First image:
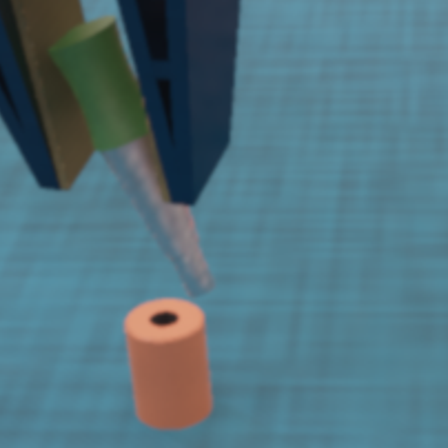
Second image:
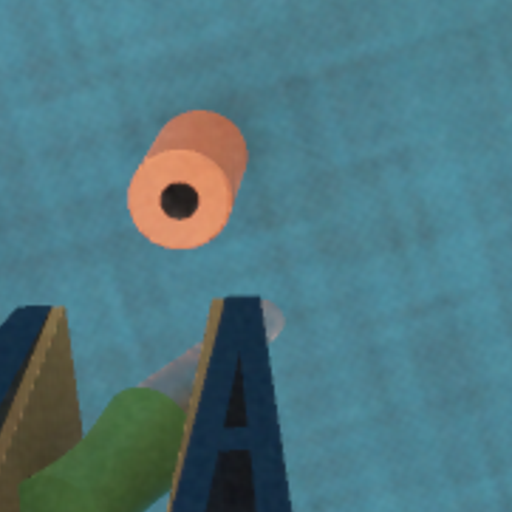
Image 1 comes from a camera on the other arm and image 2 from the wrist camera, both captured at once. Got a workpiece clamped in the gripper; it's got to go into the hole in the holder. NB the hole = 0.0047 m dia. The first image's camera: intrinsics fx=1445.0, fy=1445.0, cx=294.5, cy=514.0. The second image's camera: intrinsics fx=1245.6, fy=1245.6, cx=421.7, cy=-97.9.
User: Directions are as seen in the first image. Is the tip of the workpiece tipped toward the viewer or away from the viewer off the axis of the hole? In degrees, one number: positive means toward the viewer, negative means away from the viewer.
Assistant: +8.3
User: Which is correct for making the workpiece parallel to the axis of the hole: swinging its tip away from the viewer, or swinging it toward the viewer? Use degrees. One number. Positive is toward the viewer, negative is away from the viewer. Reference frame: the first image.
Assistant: -8.3
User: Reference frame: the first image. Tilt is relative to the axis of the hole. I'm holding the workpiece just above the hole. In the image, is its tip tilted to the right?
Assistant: Yes
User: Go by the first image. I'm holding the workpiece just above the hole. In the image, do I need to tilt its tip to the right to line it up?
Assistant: No
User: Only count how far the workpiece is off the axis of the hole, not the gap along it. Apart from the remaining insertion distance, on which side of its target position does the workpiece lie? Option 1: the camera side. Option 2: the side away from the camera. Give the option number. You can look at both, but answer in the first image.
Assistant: 1
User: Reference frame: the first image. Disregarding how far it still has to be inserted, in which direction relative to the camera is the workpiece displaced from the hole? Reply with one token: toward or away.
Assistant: toward
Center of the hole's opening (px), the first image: (164, 318)
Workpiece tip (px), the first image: (202, 290)
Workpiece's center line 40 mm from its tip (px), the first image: (81, 35)
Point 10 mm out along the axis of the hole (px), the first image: (157, 263)
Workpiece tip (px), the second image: (267, 317)
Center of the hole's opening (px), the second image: (179, 200)
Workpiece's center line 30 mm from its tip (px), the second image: (124, 464)
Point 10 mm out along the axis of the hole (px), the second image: (165, 231)
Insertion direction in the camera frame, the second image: [-0.03, -0.12, 0.99]
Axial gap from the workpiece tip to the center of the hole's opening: 12.5 mm
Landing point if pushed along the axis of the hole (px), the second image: (276, 272)
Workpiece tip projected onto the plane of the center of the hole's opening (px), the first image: (208, 361)
